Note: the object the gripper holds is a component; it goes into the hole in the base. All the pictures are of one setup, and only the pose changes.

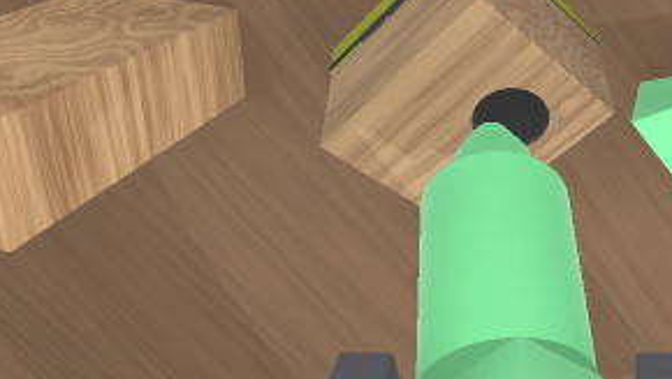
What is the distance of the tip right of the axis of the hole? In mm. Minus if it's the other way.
-5

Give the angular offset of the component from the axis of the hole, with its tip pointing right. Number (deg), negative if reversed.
0

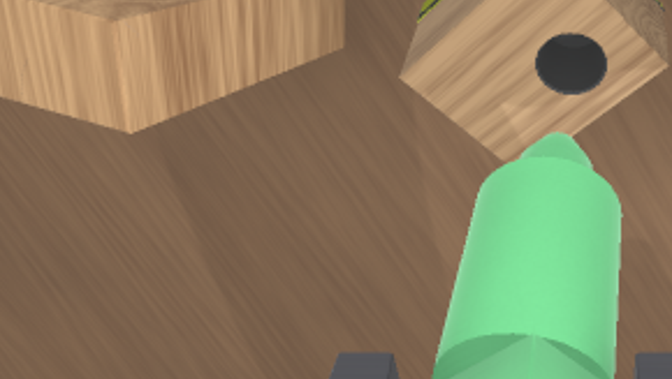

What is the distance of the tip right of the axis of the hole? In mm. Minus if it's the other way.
-2

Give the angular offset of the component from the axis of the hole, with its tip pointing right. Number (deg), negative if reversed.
+3

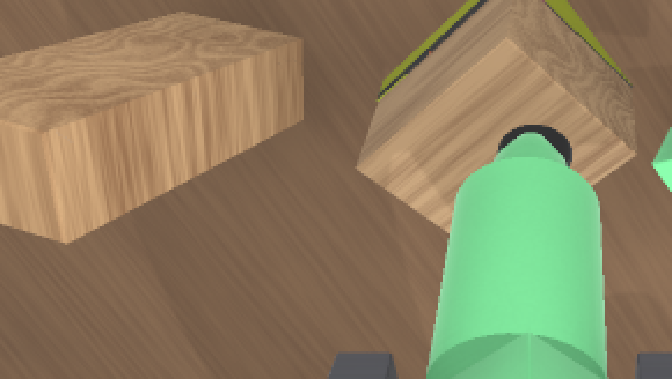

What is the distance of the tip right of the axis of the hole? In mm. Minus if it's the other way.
-1

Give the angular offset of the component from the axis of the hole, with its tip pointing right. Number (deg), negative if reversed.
-1

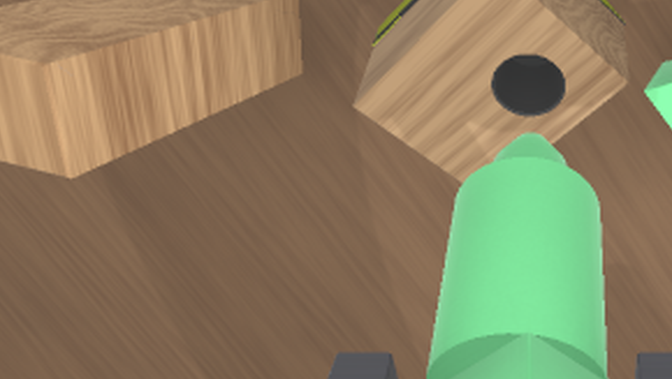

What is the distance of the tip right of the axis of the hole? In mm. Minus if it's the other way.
+1

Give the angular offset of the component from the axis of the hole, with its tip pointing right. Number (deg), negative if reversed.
0

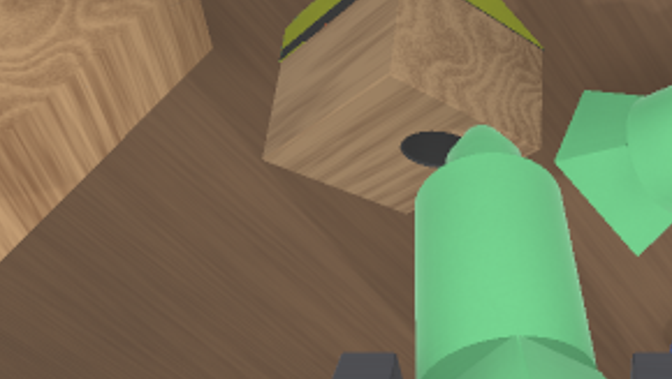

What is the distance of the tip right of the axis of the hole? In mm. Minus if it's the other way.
+9

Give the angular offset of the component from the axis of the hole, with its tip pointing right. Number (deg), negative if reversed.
-5

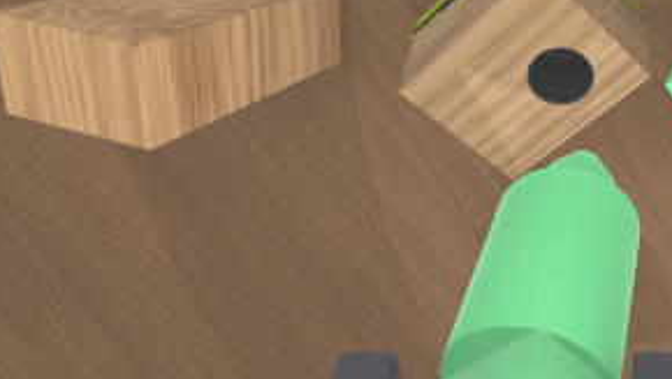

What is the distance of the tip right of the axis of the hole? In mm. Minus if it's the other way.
+5

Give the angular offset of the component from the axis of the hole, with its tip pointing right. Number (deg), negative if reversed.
+9
